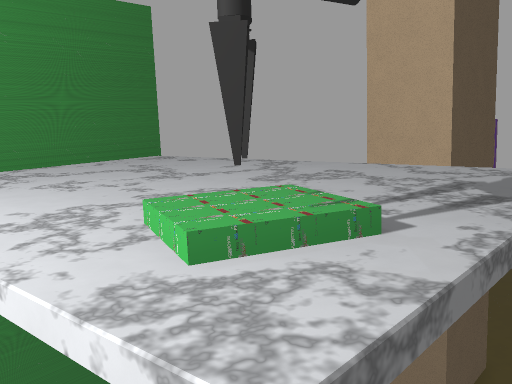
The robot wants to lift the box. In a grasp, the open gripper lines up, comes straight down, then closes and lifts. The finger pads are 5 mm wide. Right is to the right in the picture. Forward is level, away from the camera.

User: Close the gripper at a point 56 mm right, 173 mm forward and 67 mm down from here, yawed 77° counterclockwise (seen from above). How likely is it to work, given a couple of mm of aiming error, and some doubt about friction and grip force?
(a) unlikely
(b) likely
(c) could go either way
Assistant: a
